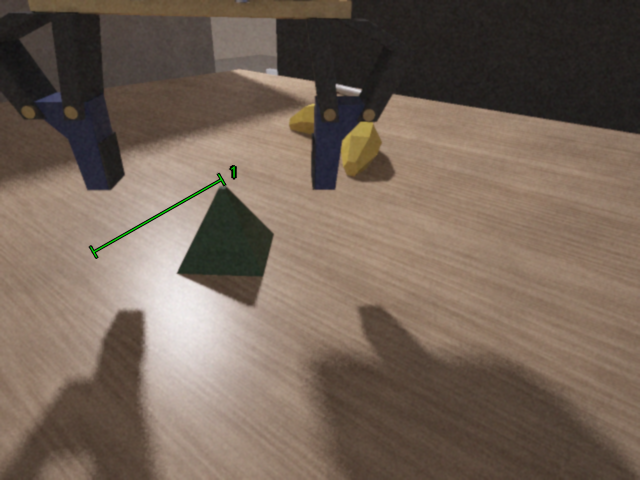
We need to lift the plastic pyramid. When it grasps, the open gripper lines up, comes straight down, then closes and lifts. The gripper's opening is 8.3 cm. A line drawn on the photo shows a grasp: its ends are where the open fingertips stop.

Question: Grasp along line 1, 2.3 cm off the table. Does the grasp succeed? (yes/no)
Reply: no

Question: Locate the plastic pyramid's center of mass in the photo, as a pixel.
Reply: (227, 235)
